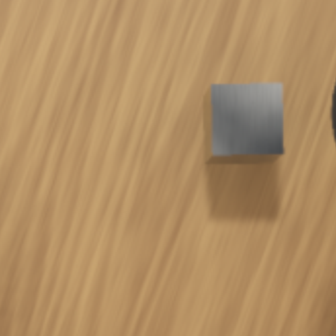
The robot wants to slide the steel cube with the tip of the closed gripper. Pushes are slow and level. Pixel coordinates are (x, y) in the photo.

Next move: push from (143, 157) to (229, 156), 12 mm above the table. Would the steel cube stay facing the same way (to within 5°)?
No
